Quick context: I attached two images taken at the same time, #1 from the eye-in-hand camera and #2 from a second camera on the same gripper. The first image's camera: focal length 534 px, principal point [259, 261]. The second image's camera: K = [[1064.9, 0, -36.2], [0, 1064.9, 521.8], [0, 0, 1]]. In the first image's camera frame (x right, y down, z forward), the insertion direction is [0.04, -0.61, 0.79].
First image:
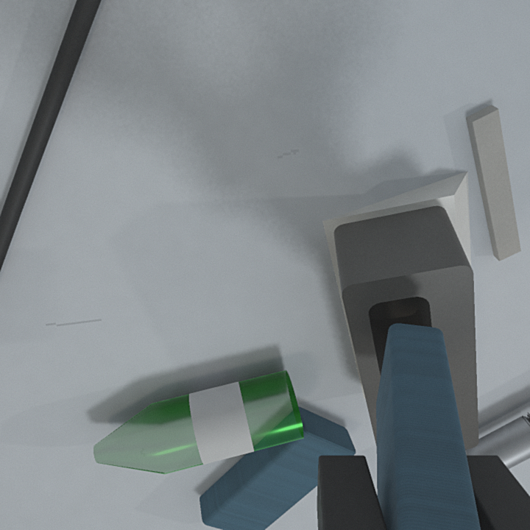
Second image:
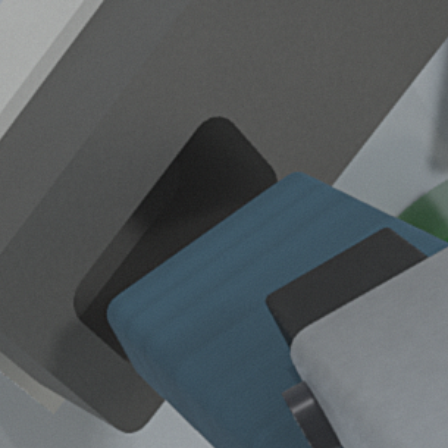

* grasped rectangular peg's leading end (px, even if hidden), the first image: [407, 370]
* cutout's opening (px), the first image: [403, 341]
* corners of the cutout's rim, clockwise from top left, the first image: [366, 304], [428, 294], [436, 374], [381, 382]
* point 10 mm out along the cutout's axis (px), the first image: [410, 369]
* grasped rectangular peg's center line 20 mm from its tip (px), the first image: [412, 427]
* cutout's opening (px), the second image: [177, 244]
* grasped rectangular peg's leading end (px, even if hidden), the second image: [218, 276]
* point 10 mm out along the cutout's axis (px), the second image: [217, 253]
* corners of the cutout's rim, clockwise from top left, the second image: [216, 103], [288, 185], [141, 375], [62, 305]
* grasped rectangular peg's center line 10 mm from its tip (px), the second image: [259, 305]
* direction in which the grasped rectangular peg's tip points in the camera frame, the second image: [-0.30, -0.53, 0.79]
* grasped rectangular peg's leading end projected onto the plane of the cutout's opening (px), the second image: [168, 263]
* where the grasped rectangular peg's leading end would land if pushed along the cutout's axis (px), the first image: [399, 335]

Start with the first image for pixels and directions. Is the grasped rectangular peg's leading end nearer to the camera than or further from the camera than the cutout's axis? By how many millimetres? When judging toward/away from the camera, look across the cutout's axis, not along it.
2.6 mm nearer

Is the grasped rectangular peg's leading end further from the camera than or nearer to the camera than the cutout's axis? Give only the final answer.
nearer

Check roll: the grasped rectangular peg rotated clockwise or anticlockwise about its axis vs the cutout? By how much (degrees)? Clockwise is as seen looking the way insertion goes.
15° clockwise

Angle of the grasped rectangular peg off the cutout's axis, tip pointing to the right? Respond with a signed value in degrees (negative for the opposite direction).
5

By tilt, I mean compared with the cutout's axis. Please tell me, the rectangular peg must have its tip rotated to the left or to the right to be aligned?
To the left.

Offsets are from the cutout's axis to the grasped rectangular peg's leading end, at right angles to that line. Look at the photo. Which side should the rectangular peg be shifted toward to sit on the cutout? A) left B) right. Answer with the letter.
B

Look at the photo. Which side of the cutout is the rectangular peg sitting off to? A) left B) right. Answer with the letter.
A

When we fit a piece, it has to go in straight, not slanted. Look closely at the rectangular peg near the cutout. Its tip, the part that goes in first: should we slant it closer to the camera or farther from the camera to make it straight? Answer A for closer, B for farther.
A

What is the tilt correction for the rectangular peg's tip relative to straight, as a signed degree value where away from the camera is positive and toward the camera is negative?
-10°

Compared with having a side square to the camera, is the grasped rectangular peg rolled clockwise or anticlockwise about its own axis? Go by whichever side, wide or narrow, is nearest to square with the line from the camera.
clockwise
